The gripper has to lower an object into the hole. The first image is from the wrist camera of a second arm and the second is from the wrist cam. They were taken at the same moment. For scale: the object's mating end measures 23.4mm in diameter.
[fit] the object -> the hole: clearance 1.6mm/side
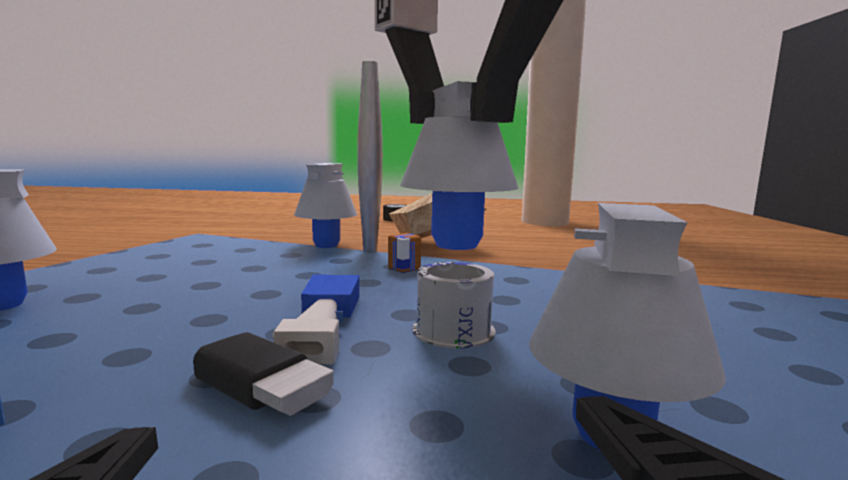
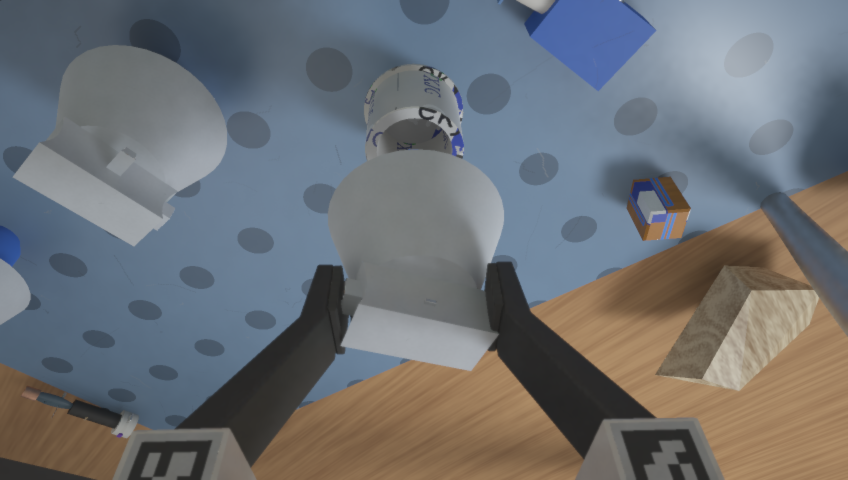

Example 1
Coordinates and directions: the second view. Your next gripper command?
It's lined up and straight, so slide it straight in.
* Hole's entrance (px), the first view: [455, 271]
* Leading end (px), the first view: [456, 245]
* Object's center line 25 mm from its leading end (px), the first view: [458, 190]
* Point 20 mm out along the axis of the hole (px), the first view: [457, 228]
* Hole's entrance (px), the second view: [414, 152]
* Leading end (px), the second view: [414, 172]
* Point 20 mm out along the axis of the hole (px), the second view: [415, 186]
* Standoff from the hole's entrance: 12 mm
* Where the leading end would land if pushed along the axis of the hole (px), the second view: [414, 152]
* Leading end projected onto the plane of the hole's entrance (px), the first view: [455, 271]
